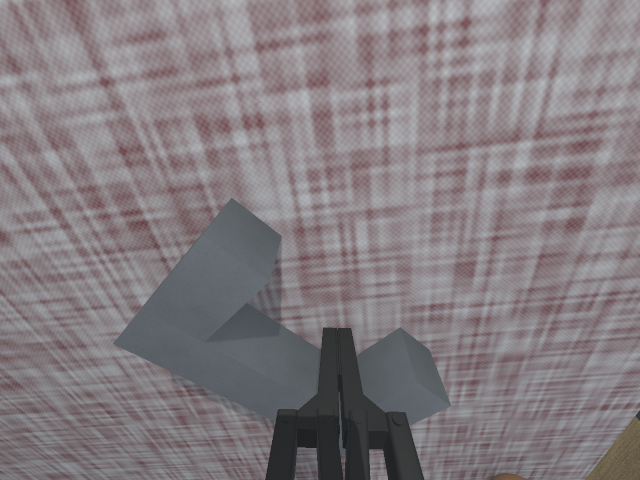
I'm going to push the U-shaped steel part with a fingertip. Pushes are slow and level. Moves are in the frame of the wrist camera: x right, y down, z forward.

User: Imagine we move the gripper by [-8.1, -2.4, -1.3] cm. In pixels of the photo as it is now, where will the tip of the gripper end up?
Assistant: [171, 296]

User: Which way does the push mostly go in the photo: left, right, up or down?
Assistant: left

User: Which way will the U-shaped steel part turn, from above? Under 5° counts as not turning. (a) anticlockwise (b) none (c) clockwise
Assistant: a

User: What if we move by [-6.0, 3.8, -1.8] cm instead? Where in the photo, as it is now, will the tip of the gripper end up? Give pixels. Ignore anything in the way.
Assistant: [210, 431]

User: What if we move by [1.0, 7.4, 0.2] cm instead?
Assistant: [354, 472]

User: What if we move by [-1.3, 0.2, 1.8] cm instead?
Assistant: [313, 330]

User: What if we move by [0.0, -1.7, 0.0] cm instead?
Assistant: [336, 304]
